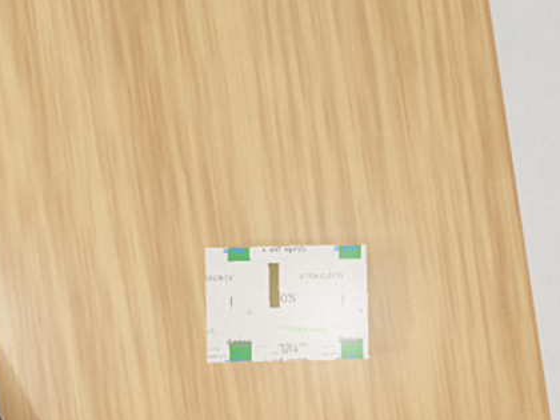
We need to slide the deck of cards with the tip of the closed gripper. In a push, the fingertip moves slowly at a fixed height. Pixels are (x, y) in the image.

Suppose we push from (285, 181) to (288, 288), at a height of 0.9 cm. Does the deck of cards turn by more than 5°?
No.
